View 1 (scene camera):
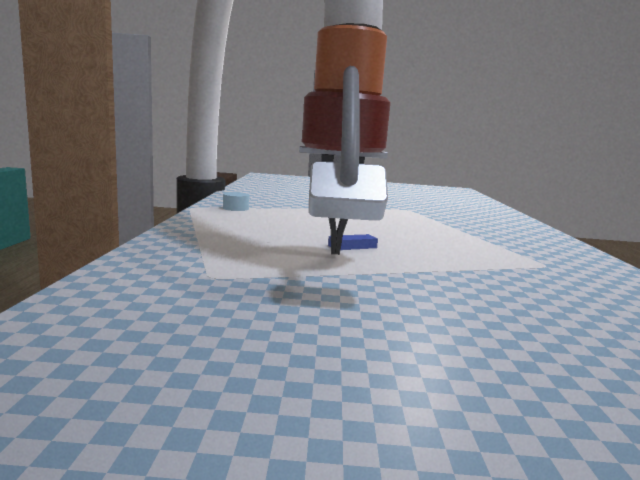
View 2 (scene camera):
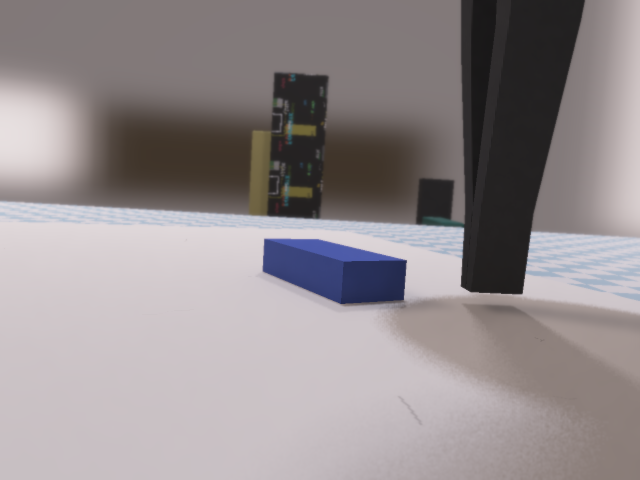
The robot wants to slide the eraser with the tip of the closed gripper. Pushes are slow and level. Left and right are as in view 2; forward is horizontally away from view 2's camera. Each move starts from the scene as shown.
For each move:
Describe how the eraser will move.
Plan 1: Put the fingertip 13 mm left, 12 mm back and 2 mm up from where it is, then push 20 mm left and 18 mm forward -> It slides along with almost no turn.
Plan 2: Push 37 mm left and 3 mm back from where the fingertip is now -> It slides, and turns clockwise by about 25° (seen from above).
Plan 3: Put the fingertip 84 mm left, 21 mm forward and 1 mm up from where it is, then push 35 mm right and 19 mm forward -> It slides, and turns clockwise by about 45° (seen from above).
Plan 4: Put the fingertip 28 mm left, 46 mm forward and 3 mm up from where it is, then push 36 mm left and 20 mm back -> It slides, and turns counterclockwise by about 50° (seen from above).
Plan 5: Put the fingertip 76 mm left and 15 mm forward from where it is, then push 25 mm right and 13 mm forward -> It slides, and turns clockwise by about 35° (seen from above).
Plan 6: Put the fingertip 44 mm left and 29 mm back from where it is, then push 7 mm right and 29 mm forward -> It slides, and turns counterclockwise by about 10° (seen from above).
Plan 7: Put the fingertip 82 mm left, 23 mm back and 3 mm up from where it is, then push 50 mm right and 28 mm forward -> It slides, and turns counterclockwise by about 40° (seen from above).
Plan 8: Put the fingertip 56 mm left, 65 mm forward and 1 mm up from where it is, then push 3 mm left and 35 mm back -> It slides, and turns counterclockwise by about 10° (seen from above).
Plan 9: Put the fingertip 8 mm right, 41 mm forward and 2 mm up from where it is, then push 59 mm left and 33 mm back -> It slides, and turns clockwise by about 45° (seen from above).
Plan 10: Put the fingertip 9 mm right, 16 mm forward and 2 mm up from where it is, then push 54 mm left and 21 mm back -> It slides, and turns clockwise by about 45° (seen from above).
